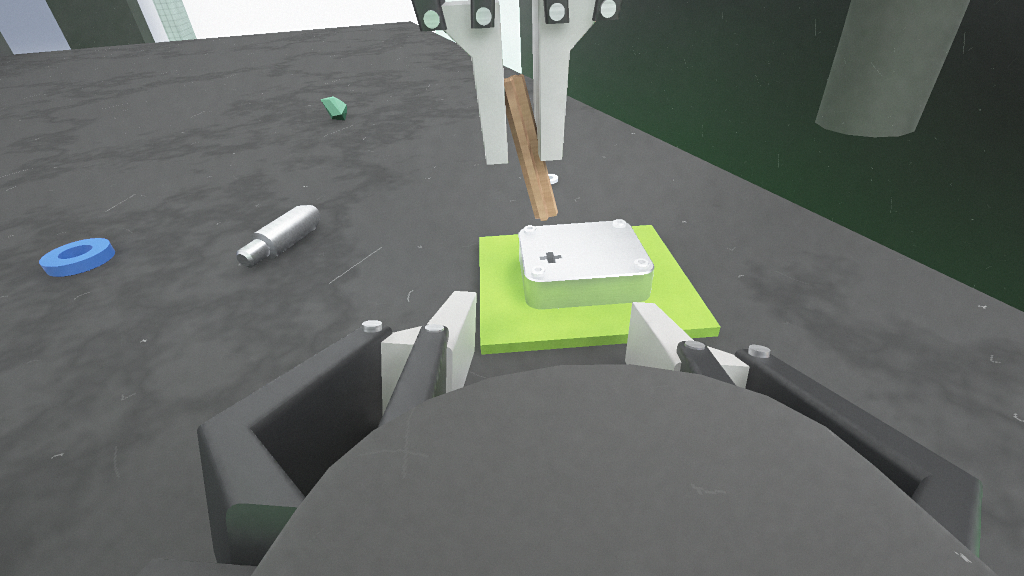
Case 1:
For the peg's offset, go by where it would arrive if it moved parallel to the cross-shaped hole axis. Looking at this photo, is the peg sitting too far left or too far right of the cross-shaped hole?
It's sitting too far left.
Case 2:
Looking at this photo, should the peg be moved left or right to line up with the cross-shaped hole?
It should be moved right.
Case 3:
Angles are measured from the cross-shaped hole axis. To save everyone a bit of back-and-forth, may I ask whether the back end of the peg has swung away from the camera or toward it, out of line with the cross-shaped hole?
Away
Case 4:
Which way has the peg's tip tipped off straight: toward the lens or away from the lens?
Toward the lens, by 3°.
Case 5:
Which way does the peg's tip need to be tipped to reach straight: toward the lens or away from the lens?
Away from the lens, by 3°.
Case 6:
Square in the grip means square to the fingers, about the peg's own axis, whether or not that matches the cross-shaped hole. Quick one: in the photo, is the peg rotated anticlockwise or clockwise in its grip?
It's rotated clockwise in its grip.
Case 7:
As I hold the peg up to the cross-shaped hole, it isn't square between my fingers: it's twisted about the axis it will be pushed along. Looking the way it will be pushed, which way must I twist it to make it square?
Counterclockwise
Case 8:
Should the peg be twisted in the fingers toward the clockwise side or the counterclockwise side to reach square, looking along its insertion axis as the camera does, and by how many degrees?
the counterclockwise side, 20 degrees
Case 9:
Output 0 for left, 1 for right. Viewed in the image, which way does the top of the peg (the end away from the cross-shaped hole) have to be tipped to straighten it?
1
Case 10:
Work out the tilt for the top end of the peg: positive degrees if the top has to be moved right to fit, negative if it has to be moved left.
+13°
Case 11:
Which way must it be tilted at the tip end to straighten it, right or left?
left
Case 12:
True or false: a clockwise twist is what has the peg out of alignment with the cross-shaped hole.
True
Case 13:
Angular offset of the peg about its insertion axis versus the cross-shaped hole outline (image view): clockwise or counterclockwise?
clockwise
